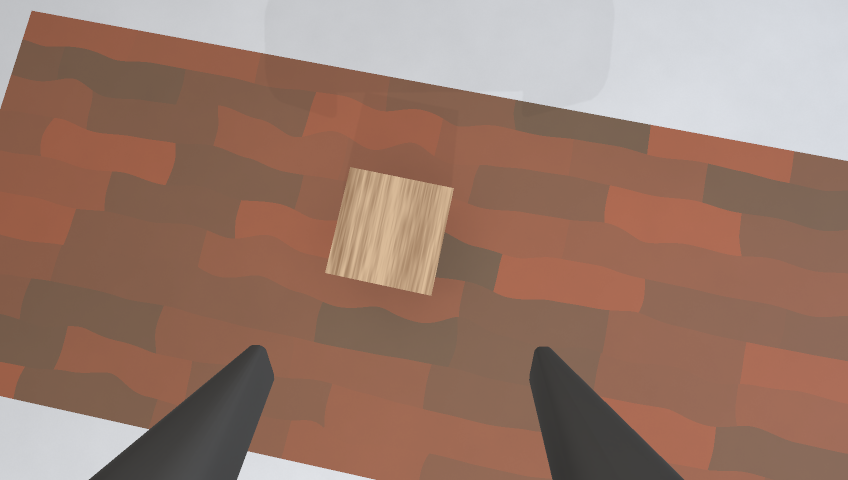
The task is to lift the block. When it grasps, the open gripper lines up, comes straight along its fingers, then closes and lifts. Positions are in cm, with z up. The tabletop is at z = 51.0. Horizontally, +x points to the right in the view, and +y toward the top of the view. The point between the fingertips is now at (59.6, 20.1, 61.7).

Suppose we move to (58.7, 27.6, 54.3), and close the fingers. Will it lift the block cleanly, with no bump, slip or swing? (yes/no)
yes
